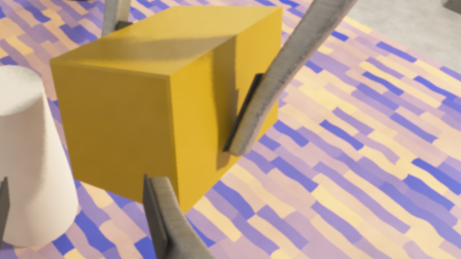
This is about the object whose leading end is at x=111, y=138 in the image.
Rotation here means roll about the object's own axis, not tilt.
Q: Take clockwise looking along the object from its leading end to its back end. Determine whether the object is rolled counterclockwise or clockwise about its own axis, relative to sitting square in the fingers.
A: Counterclockwise
